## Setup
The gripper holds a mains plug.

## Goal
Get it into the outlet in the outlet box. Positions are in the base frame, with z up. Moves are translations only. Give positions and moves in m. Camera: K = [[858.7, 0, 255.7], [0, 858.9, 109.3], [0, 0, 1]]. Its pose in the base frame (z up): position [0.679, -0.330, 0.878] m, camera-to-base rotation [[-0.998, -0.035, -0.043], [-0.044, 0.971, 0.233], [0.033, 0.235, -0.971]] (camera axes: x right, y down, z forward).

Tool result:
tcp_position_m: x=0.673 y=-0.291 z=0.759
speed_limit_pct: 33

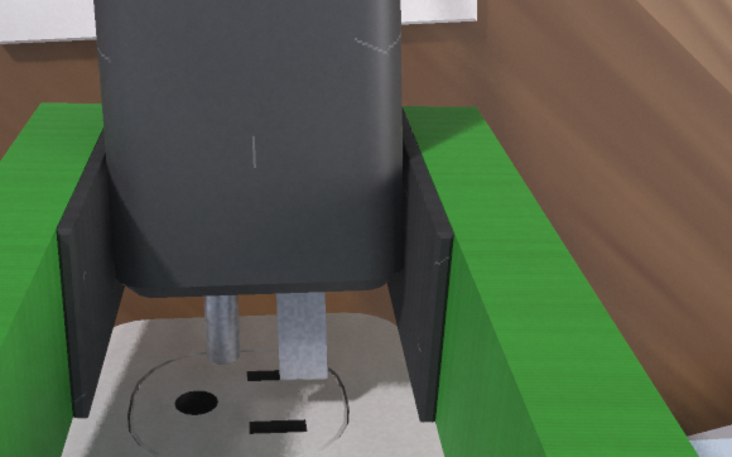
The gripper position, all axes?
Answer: x=0.673 y=-0.291 z=0.759
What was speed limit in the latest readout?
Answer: 33%
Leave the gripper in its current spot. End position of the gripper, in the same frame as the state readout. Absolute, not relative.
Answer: x=0.673 y=-0.291 z=0.759
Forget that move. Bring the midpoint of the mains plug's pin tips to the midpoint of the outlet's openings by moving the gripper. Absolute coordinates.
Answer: x=0.677 y=-0.286 z=0.762
